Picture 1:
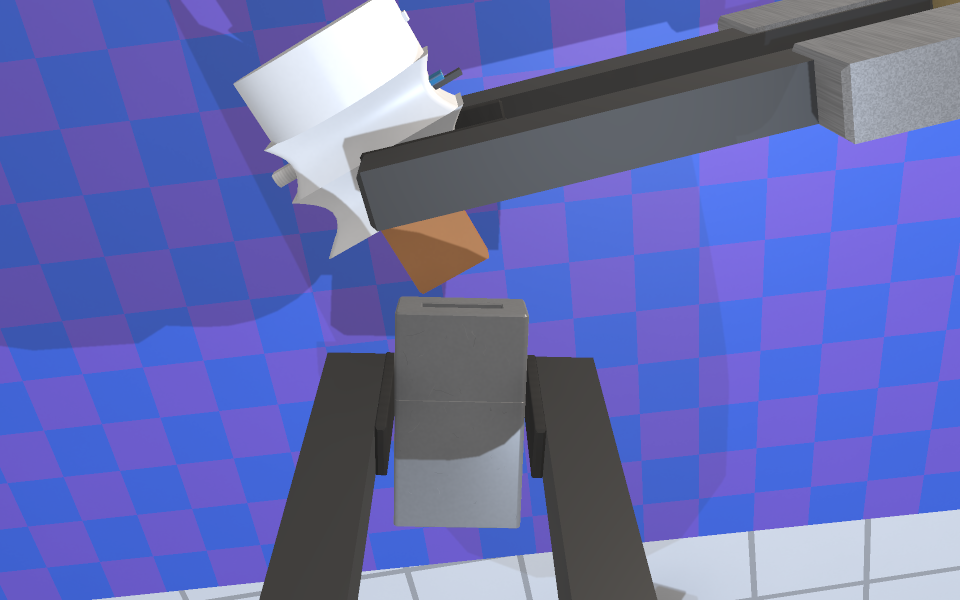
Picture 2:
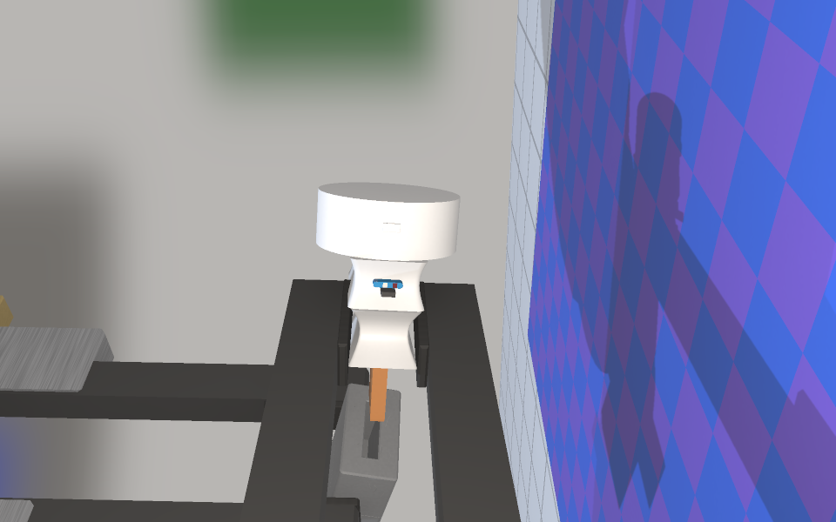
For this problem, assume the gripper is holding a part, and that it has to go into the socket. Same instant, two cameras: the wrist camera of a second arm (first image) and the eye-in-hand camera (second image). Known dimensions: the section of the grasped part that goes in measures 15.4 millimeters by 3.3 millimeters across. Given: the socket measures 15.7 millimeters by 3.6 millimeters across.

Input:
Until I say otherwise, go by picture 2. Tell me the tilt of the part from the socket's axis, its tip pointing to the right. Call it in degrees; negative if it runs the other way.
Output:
14

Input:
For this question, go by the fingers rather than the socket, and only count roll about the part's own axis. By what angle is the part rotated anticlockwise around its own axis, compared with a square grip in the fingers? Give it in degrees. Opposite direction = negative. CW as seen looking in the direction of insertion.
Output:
2

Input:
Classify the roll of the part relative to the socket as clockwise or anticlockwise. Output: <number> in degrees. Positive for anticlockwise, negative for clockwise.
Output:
1

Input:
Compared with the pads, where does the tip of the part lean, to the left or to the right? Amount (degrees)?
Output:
Left, 2°

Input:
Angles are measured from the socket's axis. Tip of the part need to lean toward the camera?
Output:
No

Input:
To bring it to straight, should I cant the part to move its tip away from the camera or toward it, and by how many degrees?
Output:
Tip away from the camera, 29°

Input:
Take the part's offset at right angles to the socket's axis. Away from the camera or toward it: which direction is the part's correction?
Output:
Toward the camera.
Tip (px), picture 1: (455, 273)
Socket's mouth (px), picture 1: (462, 305)
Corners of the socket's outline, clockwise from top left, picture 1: (422, 302), (501, 303), (502, 308), (421, 306)
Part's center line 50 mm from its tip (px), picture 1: (314, 42)
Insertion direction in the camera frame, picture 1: [-0.03, 0.97, 0.23]
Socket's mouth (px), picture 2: (372, 428)
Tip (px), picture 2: (376, 408)
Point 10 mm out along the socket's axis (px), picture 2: (380, 404)
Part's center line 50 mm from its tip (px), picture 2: (389, 197)
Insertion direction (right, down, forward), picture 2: [-0.23, 0.71, 0.67]
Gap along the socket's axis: 6.5 mm
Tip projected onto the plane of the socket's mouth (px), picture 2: (371, 423)
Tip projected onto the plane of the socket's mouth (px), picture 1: (454, 305)
